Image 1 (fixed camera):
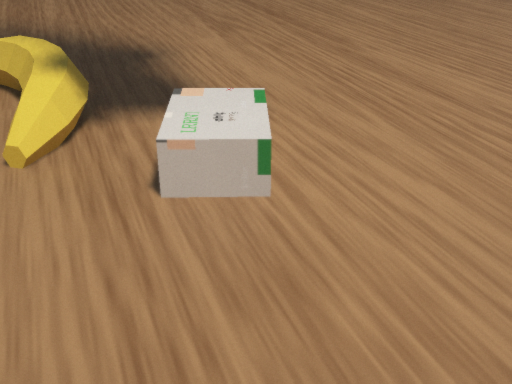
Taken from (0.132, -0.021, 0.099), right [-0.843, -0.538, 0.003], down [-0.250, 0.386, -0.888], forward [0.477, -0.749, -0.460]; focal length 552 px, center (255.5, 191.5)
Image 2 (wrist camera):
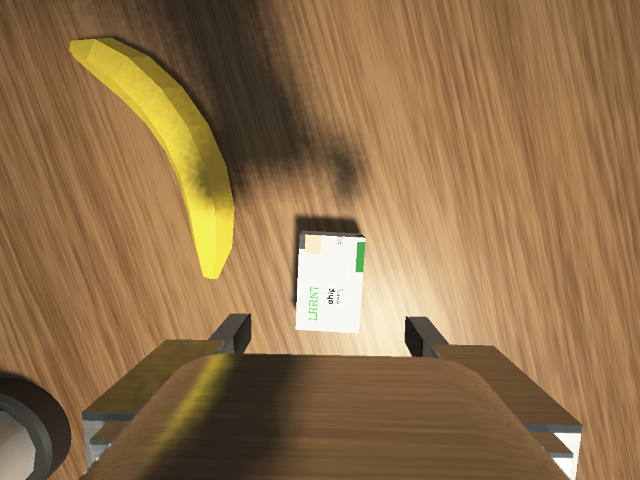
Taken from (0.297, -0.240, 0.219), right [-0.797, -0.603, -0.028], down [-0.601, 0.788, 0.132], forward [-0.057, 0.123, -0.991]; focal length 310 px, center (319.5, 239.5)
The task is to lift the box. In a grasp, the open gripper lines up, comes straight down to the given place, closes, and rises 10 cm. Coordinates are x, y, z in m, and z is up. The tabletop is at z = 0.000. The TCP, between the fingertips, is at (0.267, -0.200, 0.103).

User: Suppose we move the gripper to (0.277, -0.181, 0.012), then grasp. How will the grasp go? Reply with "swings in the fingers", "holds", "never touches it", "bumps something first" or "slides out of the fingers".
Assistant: bumps something first
